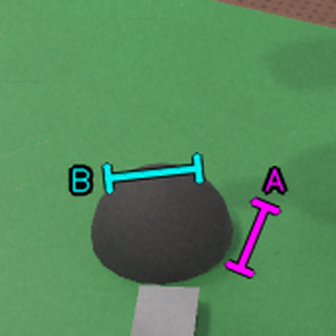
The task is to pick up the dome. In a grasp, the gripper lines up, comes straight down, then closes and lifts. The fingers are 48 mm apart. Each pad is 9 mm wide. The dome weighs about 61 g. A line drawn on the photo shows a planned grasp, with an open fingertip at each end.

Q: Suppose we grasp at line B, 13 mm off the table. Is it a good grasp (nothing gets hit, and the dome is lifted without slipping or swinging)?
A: No.
